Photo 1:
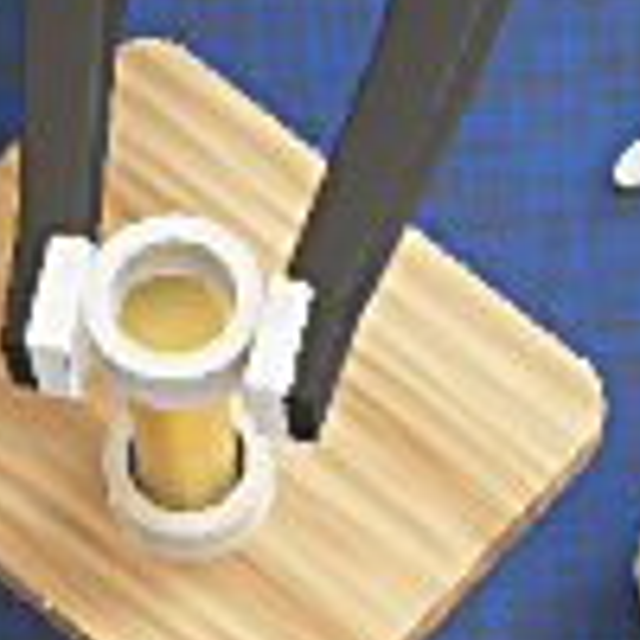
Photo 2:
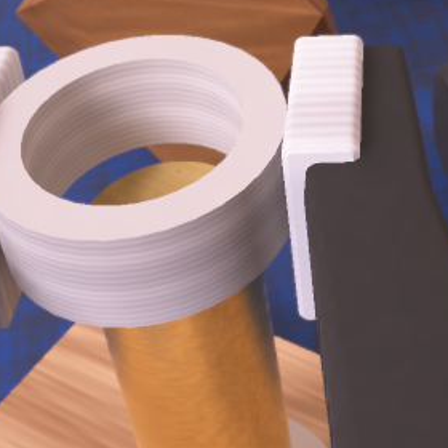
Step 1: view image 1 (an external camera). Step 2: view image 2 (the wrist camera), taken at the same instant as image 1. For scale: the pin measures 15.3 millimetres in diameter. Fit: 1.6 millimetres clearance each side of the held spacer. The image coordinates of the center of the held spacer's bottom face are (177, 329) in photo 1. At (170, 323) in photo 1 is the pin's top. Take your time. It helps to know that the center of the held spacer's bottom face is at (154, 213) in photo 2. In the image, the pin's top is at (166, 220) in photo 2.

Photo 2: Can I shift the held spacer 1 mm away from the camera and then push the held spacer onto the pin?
No. That move goes the wrong way. Move the held spacer 1 mm towards the camera. Then guide it straight on.
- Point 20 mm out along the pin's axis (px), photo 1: (162, 258)
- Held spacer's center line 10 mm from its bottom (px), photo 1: (173, 297)
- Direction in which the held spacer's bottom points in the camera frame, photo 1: [0.01, 0.30, 0.95]
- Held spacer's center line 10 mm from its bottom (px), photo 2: (134, 128)
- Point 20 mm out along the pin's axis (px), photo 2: (124, 39)
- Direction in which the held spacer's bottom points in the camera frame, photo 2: [0.04, 0.82, 0.57]
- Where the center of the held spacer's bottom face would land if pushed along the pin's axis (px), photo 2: (154, 214)
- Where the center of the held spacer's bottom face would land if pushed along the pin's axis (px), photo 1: (177, 329)
